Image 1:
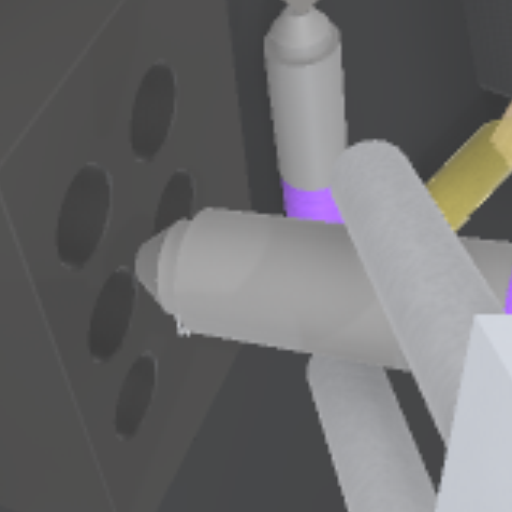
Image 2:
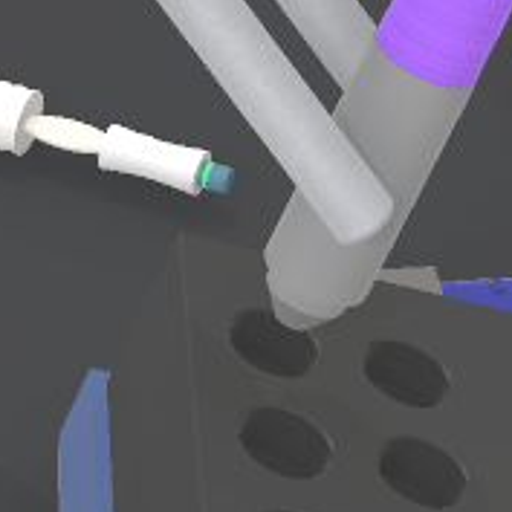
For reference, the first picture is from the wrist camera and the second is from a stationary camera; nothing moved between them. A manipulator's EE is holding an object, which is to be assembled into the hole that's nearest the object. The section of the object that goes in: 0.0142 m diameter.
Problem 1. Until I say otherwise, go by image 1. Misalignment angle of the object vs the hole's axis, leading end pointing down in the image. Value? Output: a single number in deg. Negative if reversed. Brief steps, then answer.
Leading end at (144,261)
30 mm back along its center line: (337,290)
If it were straight, that would be at (335,314)
The difference has a component of 23.7 px up in the image
At about 7.28 px/mm, that's 23.7 / 7.28 = 3.3 mm
Its back end leans asin(3.3 / 30) = 6° that way, so its leading end points down in the image
So: 6

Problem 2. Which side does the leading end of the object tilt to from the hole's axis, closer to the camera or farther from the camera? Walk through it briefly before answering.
If it were straight, the object would be seen about 67° from end-on
It's seen about 63° from end-on
Its back end leans 67 - 63 = 4° closer to the camera, so its leading end points farther from the camera
So: Farther

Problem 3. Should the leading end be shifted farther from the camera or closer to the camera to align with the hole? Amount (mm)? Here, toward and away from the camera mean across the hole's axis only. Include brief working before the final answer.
Image 1: leading end at (144,261), hole at (86,216)
Image 2: leading end at (292,319), hole at (274,342)
Let g be the gap along the axis, d the offset away from image 1's camera, and s the offset downward in image 1
s ≈ 4.3 mm
In image 1 it looks 10.3 mm out along the axis: 0.89 g + 0.45 d - 0.01 s = 10.3
In image 2 it looks 0.8 mm across the axis (right is positive): 0.85 d - 0.53 s = 0.8
Solving: g = 9.8 mm, d = 3.6 mm
So: 3.6 mm closer
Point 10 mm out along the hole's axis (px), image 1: (144,232)
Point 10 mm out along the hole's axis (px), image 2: (296,298)
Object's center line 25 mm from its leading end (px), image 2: (354,197)
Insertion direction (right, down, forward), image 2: [-0.43, 0.80, 0.42]
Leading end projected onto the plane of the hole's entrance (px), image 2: (270,362)
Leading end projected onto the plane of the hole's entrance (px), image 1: (89,246)
